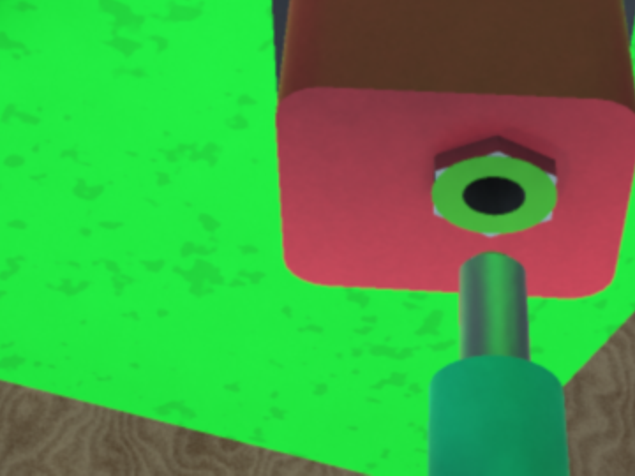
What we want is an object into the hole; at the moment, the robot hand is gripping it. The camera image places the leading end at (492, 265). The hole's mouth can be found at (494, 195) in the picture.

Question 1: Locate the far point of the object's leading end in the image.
(492, 278)
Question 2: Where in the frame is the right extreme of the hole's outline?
(525, 195)
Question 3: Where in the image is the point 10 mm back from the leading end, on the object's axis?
(495, 379)
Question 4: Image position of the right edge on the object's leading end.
(515, 265)
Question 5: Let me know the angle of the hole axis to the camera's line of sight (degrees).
53 degrees
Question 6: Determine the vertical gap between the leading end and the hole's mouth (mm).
14.3 mm
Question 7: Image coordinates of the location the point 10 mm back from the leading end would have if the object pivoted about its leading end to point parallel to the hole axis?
(496, 380)
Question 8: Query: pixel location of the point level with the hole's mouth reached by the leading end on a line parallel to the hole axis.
(487, 127)
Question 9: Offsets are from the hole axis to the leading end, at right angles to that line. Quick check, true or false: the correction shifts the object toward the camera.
False
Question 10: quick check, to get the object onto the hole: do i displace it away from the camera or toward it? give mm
away from the camera, 10.0 mm
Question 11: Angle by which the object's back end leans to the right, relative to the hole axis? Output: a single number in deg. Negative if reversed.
0
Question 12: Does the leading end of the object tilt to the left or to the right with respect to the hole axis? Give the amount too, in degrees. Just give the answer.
0 degrees
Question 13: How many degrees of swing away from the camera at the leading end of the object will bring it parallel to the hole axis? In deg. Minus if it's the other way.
0
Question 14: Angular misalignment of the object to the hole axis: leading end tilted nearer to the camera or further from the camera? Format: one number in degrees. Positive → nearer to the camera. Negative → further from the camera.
0
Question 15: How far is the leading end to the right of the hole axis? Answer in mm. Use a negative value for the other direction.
-0.4
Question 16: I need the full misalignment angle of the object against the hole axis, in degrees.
0 degrees
